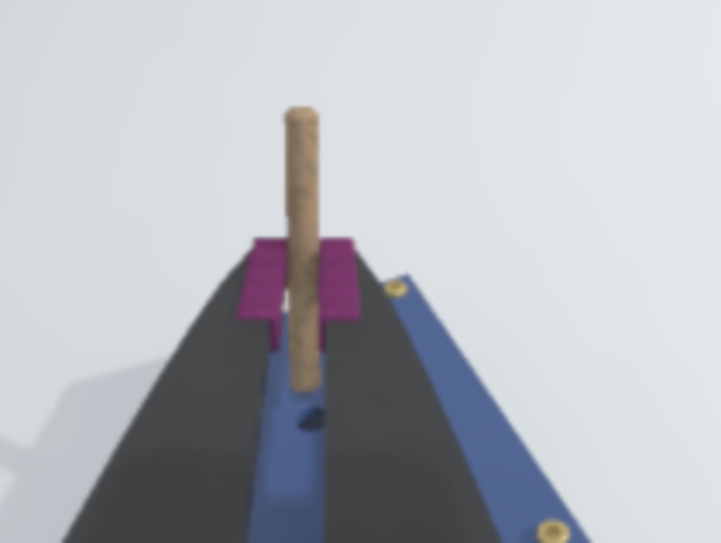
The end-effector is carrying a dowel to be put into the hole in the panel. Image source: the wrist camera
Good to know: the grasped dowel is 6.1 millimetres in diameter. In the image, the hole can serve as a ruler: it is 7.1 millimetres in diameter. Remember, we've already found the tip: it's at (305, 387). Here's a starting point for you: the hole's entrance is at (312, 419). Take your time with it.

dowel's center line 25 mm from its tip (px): (303, 277)
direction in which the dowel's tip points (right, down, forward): [0.00, 0.95, 0.31]
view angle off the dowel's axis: 56°
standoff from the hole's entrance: 7.2 mm
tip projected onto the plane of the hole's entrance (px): (311, 411)
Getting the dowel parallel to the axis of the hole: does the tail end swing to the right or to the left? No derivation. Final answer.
left
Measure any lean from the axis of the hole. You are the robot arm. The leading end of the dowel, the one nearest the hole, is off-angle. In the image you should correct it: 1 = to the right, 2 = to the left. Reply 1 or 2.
1
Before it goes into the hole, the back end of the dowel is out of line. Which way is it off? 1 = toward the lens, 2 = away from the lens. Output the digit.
2
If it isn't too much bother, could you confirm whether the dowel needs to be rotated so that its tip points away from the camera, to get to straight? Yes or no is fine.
Yes
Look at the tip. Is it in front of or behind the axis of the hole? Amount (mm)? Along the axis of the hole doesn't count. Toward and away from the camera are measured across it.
2.5 mm behind
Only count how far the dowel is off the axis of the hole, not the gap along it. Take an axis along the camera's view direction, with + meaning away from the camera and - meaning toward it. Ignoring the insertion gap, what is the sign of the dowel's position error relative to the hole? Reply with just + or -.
+
